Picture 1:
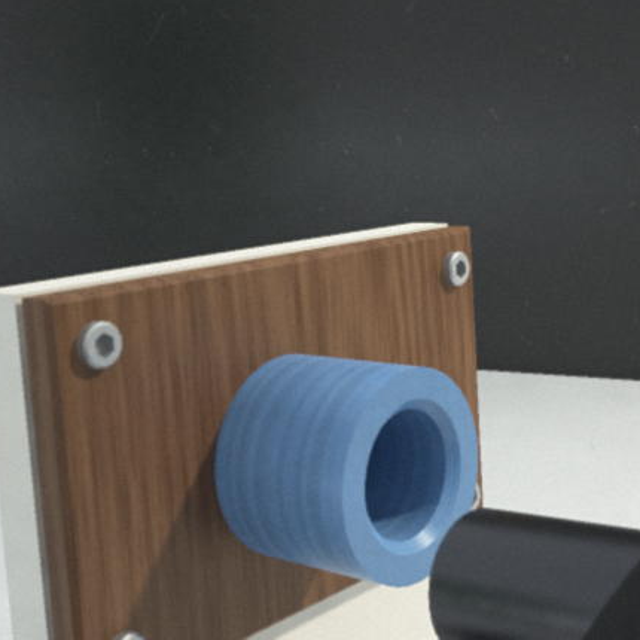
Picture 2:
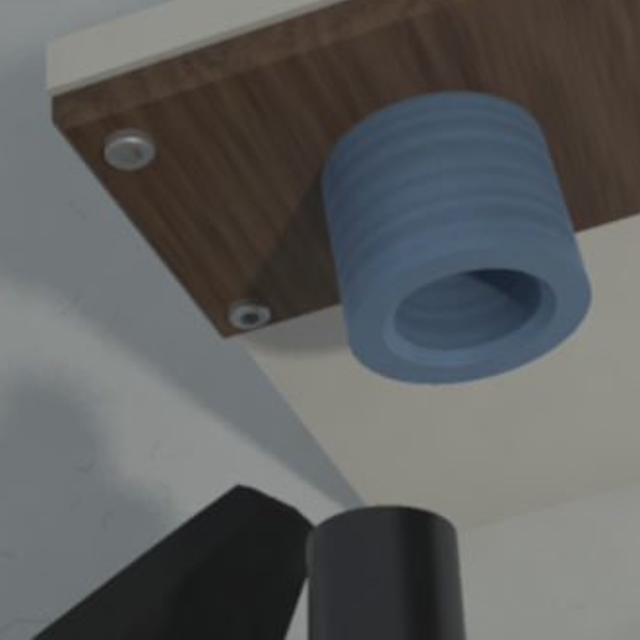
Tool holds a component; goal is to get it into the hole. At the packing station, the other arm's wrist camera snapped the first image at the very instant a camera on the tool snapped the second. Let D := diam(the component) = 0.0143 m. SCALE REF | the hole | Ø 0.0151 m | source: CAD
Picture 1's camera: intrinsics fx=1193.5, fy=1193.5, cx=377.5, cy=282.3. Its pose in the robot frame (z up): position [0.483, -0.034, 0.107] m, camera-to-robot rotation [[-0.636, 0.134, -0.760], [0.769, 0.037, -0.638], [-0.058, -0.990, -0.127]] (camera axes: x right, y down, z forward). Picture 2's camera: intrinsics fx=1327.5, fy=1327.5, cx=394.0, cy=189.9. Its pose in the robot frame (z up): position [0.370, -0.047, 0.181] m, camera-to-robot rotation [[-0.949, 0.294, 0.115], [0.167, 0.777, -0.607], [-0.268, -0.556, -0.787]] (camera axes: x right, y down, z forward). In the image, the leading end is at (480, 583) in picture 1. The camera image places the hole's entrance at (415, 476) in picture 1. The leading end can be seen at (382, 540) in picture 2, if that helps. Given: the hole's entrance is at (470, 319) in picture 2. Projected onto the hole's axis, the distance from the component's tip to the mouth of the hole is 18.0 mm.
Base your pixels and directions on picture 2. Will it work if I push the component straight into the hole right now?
Not yet. Tilt the component's back end 6 degrees right and 4 degrees away from the camera, pivoting on its leading end. Shift the component 13 mm right and 6 mm towards the camera. Then push it straight in.

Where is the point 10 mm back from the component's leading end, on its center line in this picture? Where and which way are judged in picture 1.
(565, 601)

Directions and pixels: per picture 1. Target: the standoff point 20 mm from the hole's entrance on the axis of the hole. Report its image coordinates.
(570, 504)

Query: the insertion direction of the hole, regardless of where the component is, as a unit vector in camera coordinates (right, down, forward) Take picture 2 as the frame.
[-0.17, -0.78, 0.61]

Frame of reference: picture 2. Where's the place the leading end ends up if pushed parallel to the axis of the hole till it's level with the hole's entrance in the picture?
(354, 376)

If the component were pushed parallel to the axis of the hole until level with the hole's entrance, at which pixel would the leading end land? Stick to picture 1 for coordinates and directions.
(337, 549)
